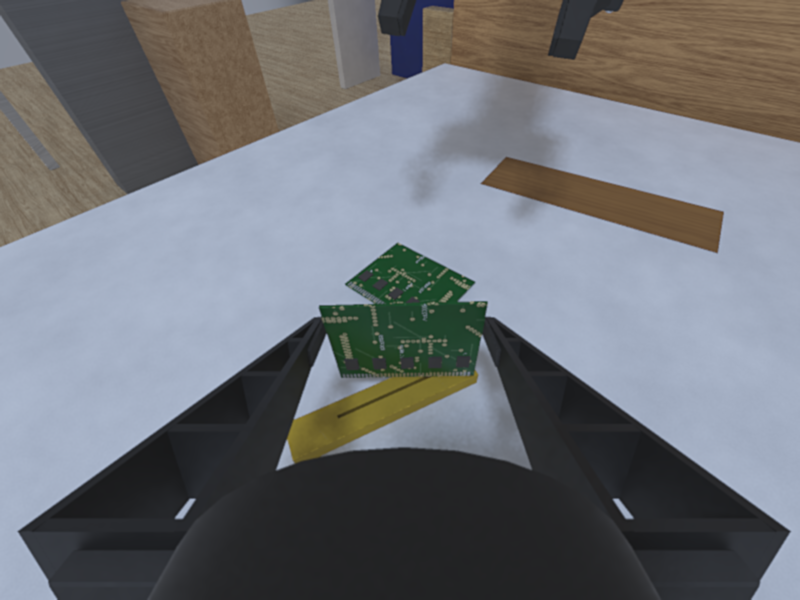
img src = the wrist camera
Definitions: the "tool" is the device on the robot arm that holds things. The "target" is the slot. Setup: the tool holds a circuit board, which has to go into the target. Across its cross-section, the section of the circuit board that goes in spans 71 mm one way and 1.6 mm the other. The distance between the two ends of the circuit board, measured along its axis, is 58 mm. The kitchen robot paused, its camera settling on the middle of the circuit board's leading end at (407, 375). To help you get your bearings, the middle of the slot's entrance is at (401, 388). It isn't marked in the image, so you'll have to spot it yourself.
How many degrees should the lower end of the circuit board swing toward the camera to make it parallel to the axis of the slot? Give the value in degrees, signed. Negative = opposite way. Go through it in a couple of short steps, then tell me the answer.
Lower end at (407, 375)
50 mm back along its center line: (403, 315)
If it were straight, that would be at (403, 316)
The difference has a component of 0.7 px away from the camera
At about 1.78 px/mm, that's 0.7 / 1.78 = 0.4 mm
Its upper end leans asin(0.4 / 50) = 0° that way
Final answer: 0
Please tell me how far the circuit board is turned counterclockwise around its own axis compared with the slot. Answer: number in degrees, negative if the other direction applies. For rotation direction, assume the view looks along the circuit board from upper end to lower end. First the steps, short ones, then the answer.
Across its lower end, its midline runs from (343, 377) to (470, 374)
Matched to the slot, that would run from (347, 402) to (461, 351)
So it's rolled about 25° clockwise
Final answer: -25
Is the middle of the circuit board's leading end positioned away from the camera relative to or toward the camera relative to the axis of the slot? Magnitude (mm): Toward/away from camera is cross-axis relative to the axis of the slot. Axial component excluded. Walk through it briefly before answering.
Lower end at (407, 375), slot at (401, 388)
Gap along the axis ≈ 1.3 mm
Pushed straight in, it lands at (407, 377)
Its miss has a component of 11.0 px away from the camera
Scale that way ≈ 1.68 px/mm
Offset = 11.0 / 1.68 = 6.5 mm
Final answer: 6.5 mm away
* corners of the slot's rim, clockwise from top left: (339, 414), (457, 361), (459, 364), (340, 417)
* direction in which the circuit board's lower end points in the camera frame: [0.04, 0.67, 0.74]
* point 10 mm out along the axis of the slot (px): (401, 378)
